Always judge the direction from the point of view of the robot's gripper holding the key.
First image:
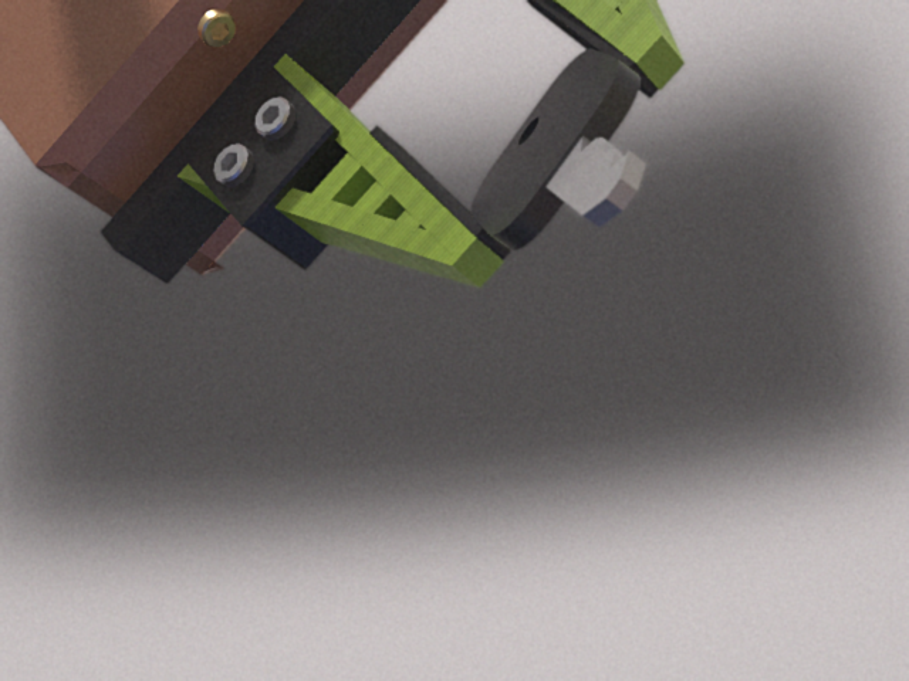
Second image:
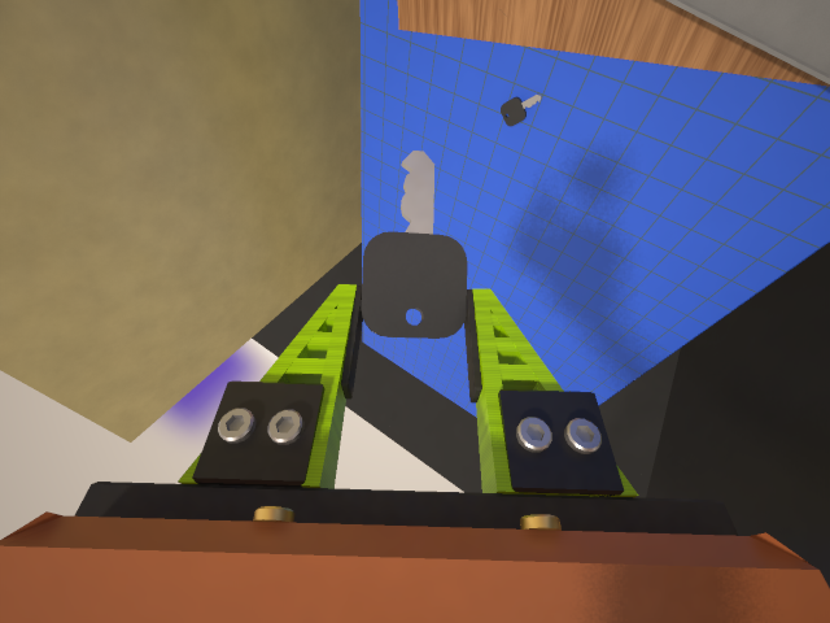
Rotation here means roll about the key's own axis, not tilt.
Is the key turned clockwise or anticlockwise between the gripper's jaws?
clockwise
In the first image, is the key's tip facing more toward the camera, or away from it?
toward
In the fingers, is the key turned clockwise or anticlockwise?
clockwise
